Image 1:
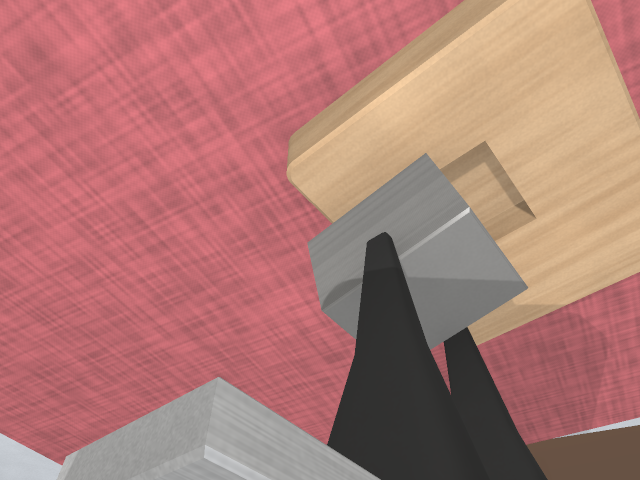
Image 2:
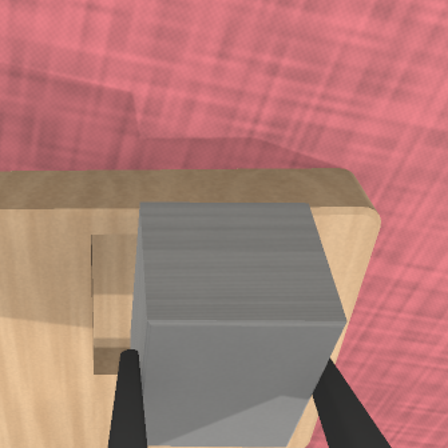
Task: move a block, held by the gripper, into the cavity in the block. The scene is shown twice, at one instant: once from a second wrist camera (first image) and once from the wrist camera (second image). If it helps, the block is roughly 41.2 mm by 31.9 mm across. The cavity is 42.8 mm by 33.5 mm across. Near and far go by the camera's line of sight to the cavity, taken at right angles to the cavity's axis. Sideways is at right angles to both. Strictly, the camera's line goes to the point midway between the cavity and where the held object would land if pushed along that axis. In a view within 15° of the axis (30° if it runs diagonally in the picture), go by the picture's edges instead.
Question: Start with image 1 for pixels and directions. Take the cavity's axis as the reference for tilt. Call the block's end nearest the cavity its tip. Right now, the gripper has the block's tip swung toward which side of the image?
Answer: Left

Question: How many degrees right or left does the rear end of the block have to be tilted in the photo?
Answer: 9° left.

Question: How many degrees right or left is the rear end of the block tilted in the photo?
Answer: 9° right.

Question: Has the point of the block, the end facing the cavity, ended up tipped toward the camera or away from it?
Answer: Away from it

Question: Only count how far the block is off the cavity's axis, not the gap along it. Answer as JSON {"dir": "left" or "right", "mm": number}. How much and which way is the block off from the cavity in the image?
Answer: {"dir": "left", "mm": 15}
